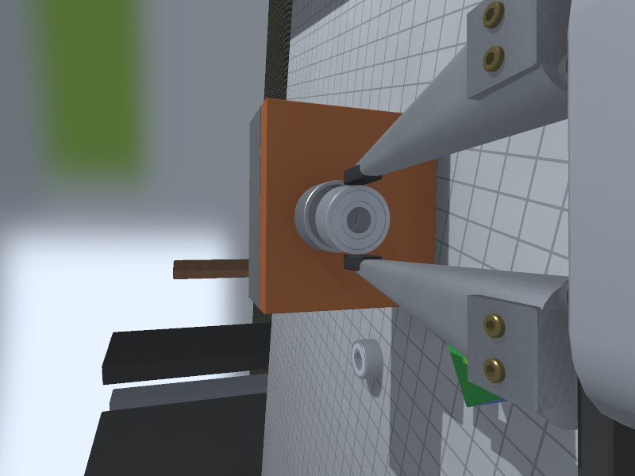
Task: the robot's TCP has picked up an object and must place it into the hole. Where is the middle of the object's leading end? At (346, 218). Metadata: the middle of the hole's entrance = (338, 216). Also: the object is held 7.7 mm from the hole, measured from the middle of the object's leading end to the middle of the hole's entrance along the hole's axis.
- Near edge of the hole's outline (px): (308, 217)
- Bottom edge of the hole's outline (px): (340, 248)
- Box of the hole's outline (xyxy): [308, 184, 367, 248]
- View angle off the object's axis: 22 degrees
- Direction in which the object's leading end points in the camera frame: [-0.31, -0.11, 0.95]
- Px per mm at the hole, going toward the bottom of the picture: 2.2
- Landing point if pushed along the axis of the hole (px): (340, 218)
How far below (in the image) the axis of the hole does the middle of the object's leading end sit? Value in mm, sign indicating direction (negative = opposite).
+1.0
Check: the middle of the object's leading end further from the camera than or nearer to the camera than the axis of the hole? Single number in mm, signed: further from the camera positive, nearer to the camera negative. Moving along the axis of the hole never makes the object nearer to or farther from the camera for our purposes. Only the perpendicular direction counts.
+0.6
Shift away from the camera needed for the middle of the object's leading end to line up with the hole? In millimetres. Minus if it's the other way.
-0.6
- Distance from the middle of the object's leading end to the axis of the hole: 1.1 mm
